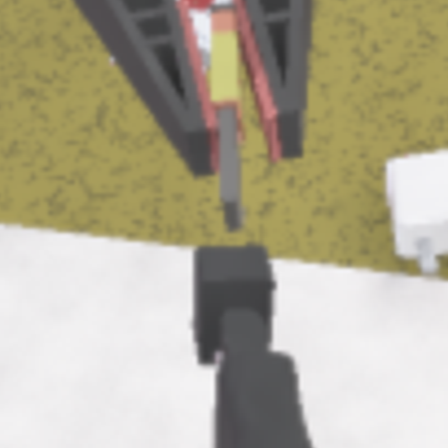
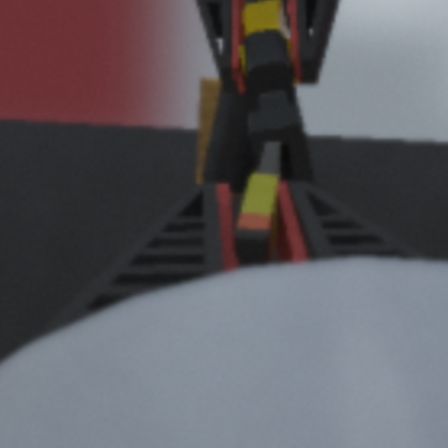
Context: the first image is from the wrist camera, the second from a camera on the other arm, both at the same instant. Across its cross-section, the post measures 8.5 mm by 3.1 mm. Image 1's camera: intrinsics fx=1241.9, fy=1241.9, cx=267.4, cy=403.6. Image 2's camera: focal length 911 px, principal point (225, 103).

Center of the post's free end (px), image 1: (232, 217)
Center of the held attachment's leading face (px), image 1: (228, 288)
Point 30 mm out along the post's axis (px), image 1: (237, 348)
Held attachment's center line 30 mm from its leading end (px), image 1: (252, 400)
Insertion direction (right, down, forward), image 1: [-0.04, -0.80, 0.60]
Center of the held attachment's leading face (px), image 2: (283, 162)
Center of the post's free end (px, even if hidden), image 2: (273, 160)
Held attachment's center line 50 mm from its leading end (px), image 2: (269, 74)
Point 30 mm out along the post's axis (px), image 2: (280, 123)
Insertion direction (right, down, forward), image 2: [-0.11, 0.24, -0.96]
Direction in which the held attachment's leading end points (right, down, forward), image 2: [0.02, 0.43, -0.90]
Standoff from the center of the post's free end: 12.6 mm
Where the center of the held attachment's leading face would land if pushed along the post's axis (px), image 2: (280, 180)
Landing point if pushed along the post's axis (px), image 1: (226, 235)
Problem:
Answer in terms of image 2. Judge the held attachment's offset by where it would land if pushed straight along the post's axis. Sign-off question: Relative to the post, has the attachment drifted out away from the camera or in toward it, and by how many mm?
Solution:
Out away from the camera, 4.1 mm
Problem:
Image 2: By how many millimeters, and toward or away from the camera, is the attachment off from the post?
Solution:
4.1 mm away from the camera.
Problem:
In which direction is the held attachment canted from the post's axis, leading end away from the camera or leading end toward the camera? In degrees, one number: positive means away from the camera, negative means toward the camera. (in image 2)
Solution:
10
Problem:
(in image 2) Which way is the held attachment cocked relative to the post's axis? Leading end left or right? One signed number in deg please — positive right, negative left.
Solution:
9
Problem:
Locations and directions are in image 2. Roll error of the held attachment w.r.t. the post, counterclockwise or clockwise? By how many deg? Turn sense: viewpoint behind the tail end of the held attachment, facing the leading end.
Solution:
Clockwise, 10 deg
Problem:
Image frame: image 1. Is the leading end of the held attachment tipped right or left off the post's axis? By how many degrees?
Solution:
Left, 6 deg
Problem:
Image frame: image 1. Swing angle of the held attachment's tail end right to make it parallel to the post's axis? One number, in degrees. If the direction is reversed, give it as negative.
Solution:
-6
